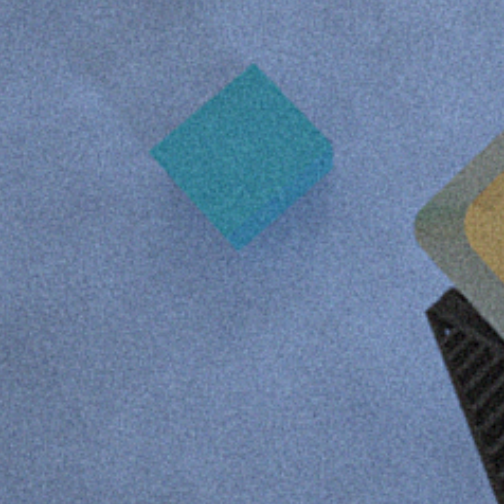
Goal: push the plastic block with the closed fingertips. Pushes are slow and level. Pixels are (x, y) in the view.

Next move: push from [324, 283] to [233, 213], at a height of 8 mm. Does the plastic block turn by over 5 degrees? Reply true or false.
true
